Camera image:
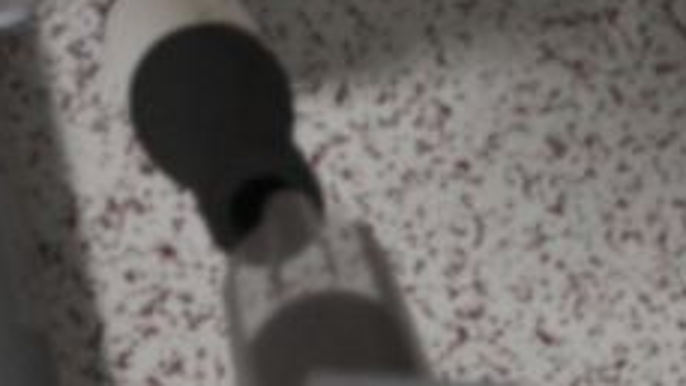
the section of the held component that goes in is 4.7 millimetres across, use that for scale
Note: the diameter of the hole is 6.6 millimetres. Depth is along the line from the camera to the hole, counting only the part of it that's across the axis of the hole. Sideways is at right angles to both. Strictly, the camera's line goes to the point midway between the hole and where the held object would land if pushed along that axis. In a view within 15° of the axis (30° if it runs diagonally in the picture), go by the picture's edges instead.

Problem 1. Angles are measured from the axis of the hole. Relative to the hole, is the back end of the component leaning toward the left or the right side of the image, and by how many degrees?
Toward the left side, 5 degrees
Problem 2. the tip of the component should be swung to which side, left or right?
left
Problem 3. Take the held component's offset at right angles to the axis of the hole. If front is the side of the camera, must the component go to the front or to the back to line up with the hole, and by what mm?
To the back, 5 mm.
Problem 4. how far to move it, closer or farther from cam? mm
farther, 5 mm
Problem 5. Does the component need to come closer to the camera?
No.
